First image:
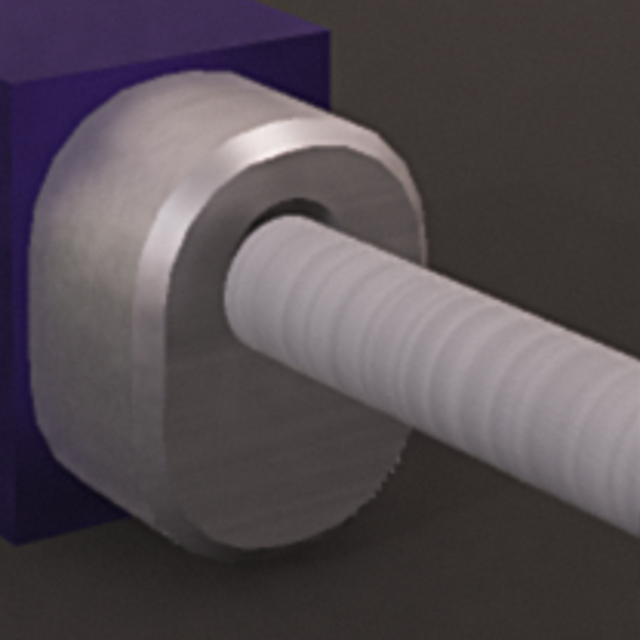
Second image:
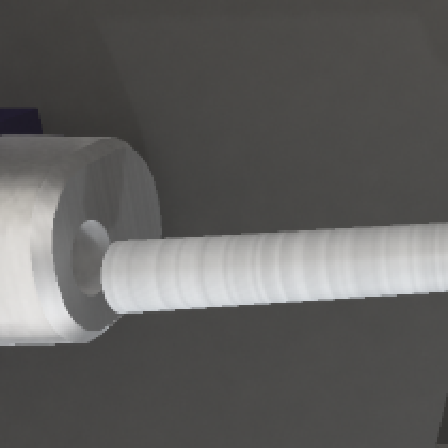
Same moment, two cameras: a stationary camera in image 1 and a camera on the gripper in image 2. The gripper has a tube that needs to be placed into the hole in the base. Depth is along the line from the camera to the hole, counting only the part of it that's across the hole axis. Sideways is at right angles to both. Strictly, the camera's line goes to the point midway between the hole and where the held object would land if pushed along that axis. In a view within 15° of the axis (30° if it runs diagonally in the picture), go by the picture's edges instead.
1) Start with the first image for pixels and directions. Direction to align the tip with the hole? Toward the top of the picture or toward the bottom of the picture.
up
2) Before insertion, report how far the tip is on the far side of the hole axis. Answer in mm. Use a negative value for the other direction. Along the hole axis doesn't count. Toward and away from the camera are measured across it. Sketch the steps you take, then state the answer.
The first image: tip at (280, 284), hole at (288, 266)
The second image: tip at (120, 277), hole at (92, 257)
Let g be the gap along the axis, d the offset away from the first image's camera, and s the offset downward in the first image
s ≈ 1.4 mm
In the first image it looks 0.1 mm out along the axis: 0.63 g + 0.78 d = 0.1
In the second image it looks 3.4 mm out along the axis: 0.9 g + 0.08 d + 0.43 s = 3.4
Solving: g = 3.3 mm, d = -2.6 mm
So: -2.6
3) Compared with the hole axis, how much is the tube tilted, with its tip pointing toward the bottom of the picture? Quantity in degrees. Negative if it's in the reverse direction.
1
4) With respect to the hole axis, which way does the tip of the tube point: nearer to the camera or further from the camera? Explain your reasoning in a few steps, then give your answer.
If it were straight, the tube would be seen about 39° from end-on
It's seen about 42° from end-on
Its back end leans 42 - 39 = 3° further from the camera, so its tip points nearer to the camera
So: nearer
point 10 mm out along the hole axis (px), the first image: (366, 305)
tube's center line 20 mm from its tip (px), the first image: (456, 364)
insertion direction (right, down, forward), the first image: [-0.55, -0.20, 0.81]
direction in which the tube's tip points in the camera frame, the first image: [-0.59, -0.20, 0.78]
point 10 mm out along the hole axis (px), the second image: (168, 256)
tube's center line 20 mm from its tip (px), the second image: (268, 268)
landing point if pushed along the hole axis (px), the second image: (95, 277)
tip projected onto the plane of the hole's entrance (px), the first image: (255, 271)
